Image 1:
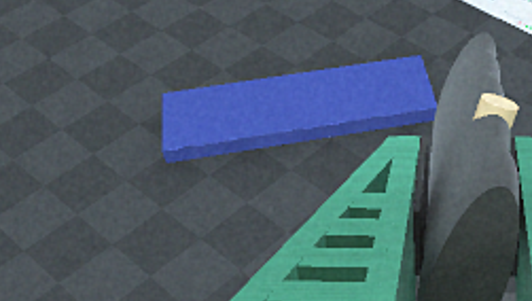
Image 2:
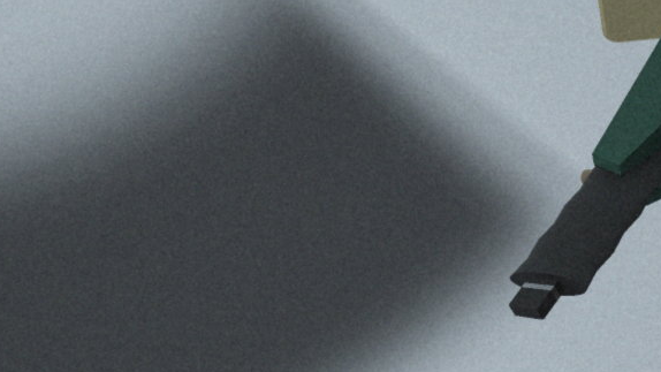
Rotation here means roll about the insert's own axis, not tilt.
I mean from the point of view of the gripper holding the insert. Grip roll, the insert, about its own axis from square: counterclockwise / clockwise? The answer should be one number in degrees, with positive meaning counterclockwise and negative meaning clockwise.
-18
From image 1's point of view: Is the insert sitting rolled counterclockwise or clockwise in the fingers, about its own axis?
clockwise
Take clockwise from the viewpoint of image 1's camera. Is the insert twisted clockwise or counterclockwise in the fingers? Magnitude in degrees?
clockwise, 18°
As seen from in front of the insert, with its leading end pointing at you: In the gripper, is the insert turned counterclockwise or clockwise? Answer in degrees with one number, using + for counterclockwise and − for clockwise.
+18
